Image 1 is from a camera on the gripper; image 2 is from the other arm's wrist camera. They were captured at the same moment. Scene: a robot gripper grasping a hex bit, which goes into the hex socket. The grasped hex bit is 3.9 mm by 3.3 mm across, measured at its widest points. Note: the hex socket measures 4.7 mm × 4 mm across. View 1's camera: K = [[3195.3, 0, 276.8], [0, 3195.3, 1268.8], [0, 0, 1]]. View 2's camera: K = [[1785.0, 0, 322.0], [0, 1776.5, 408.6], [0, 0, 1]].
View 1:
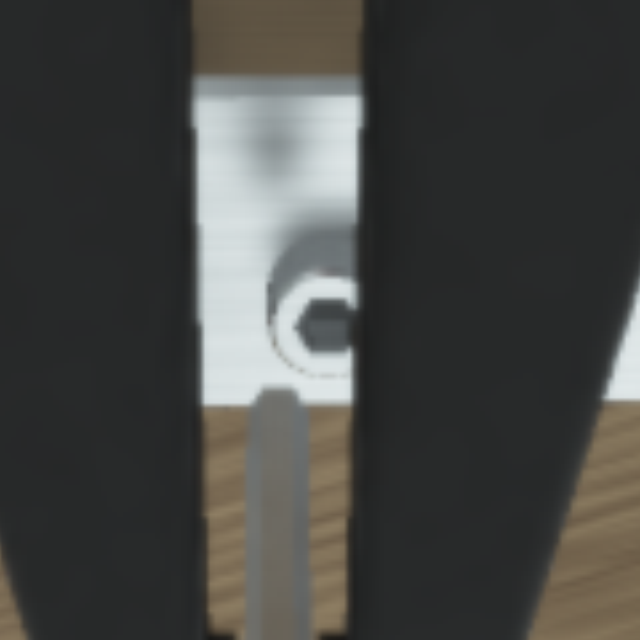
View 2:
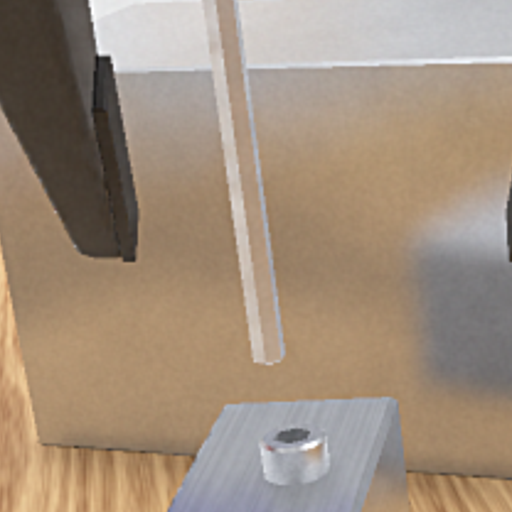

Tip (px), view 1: (278, 409)
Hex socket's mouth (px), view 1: (328, 327)
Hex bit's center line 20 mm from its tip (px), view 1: (277, 591)
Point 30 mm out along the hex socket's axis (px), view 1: (333, 588)
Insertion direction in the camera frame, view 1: [0.00, -0.72, 0.70]
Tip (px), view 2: (269, 359)
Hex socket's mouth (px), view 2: (292, 435)
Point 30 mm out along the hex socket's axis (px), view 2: (259, 193)
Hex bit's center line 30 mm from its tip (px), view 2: (234, 103)
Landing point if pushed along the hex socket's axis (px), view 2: (281, 447)
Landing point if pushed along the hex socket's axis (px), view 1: (278, 318)
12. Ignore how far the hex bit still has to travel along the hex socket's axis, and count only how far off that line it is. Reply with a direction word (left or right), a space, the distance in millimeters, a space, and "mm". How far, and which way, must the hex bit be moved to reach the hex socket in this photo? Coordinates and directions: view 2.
right 1.4 mm
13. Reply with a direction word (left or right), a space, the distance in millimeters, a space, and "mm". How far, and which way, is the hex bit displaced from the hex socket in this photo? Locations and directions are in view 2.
left 1.4 mm
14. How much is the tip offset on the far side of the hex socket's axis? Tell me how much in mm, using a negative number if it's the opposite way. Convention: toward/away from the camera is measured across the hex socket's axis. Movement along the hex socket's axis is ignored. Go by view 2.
-3.0
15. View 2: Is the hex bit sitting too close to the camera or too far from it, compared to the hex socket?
Too close
